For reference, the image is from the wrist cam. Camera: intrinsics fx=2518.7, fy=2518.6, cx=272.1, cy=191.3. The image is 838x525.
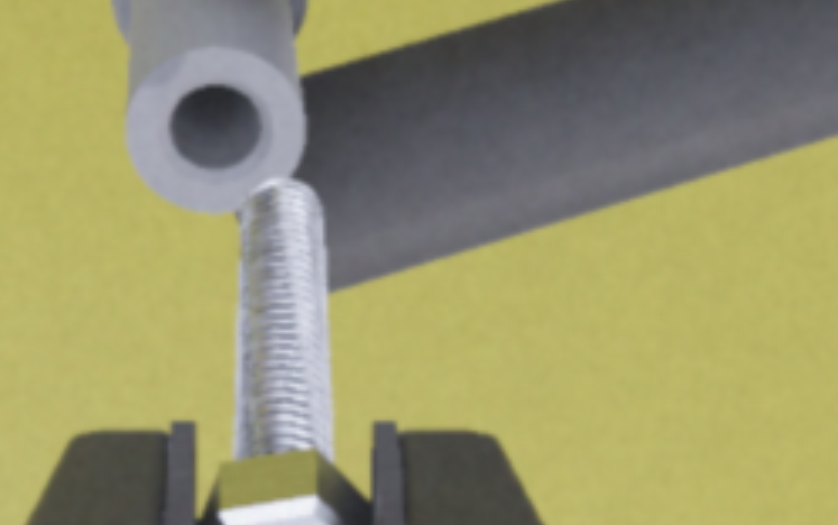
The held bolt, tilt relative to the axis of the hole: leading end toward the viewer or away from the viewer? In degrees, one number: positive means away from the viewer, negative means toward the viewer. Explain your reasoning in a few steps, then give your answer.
If it were straight, the held bolt would be seen about 25° from end-on
It's seen about 26° from end-on
Its back end leans 26 - 25 = 1° away from the viewer, so its leading end points toward the viewer
Answer: -1
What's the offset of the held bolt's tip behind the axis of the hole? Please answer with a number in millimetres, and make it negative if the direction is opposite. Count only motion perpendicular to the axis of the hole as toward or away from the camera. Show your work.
Leading end at [281, 213], hole at [215, 131]
Gap along the axis ≈ 8.0 mm
Pushed straight in, it lands at [276, 159]
Its miss has a component of 32.3 px away from the viewer
Scale that way ≈ 14.68 px/mm
Offset = 32.3 / 14.68 = 2.2 mm
Answer: 2.2
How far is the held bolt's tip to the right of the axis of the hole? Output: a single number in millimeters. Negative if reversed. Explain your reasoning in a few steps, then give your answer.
Leading end at [281, 213], hole at [215, 131]
Gap along the axis ≈ 8.0 mm
Pushed straight in, it lands at [276, 159]
Its miss has a component of 59.1 px to the right
Scale that way ≈ 15.97 px/mm
Offset = 59.1 / 15.97 = 3.7 mm
Answer: 3.7
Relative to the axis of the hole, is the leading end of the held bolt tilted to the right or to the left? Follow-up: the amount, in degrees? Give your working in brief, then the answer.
Leading end at [281, 213]
30 mm back along its center line: [283, 479]
If it were straight, that would be at [305, 468]
The difference has a component of 22.9 px to the left
At about 20.36 px/mm, that's 22.9 / 20.36 = 1.1 mm
Its back end leans asin(1.1 / 30) = 2° that way, so its leading end points to the right
Answer: 2 deg right
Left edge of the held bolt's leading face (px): [241, 215]
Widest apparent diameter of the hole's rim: 94 px
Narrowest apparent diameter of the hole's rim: 86 px
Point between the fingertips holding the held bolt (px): [283, 470]
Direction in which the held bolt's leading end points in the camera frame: [0.00, -0.43, 0.90]
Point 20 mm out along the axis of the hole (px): [221, 272]
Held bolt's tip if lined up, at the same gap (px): [217, 183]
